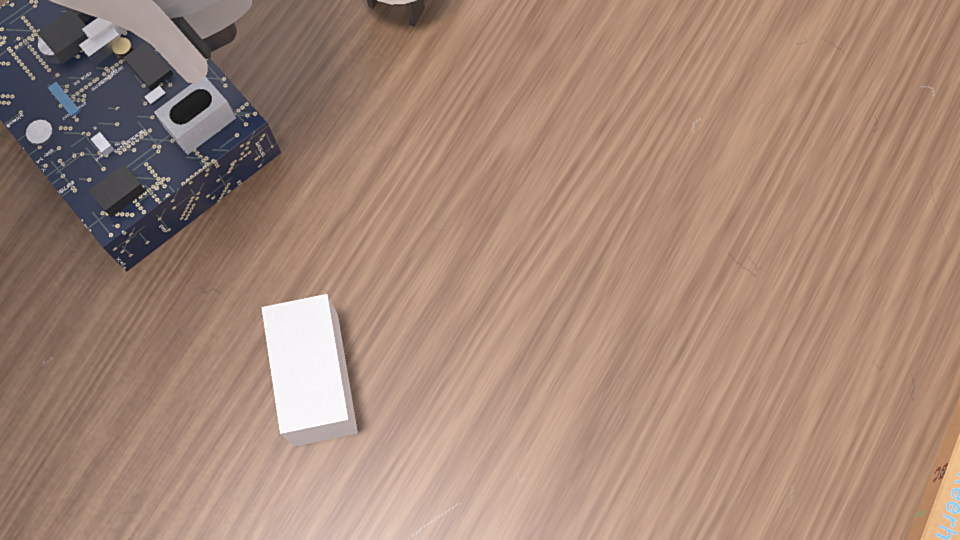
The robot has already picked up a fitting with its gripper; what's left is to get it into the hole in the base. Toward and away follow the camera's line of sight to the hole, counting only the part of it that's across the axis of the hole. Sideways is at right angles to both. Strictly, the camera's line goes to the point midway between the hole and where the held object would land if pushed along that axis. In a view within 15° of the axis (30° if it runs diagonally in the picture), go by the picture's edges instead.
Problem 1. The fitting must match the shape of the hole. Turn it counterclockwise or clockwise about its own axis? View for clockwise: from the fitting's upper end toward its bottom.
counterclockwise

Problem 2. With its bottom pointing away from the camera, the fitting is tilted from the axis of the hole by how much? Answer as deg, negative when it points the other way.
0

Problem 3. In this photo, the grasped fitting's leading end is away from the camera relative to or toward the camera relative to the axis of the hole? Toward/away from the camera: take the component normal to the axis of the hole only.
away
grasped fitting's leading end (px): [216, 39]
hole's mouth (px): [190, 106]
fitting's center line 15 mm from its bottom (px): [200, 5]
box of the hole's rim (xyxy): [169, 88, 212, 124]
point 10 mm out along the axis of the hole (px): [179, 87]
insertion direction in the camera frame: [0.04, 0.32, 0.95]
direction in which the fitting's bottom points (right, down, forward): [0.04, 0.32, 0.95]
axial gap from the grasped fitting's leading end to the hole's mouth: 10.2 mm
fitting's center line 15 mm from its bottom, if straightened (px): [200, 5]
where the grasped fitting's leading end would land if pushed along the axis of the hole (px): [227, 61]
